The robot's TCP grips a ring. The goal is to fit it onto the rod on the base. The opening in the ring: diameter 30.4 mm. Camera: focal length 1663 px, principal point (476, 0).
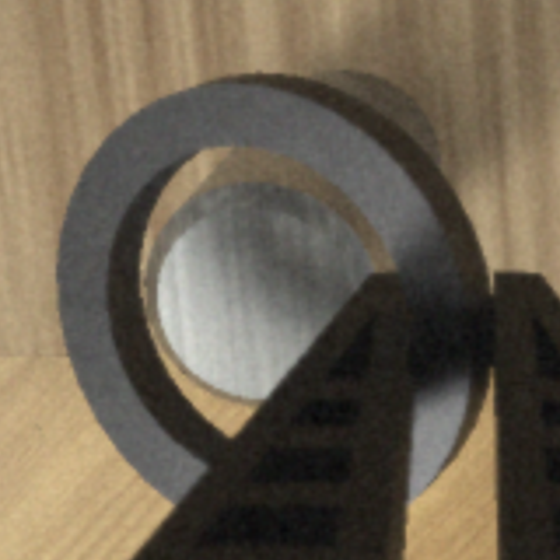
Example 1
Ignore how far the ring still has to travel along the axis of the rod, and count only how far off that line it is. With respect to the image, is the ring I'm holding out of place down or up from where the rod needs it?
up
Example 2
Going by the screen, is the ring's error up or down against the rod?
The error is up on the screen.
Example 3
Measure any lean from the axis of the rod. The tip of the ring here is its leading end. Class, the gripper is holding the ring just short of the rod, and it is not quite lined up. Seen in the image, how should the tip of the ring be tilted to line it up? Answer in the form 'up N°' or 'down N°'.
up 3°
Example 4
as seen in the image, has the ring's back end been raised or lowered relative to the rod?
it's been raised.
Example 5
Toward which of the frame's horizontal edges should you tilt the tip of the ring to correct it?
Toward the top edge
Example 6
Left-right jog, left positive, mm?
6.8 mm
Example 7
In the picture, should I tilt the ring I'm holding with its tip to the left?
Yes
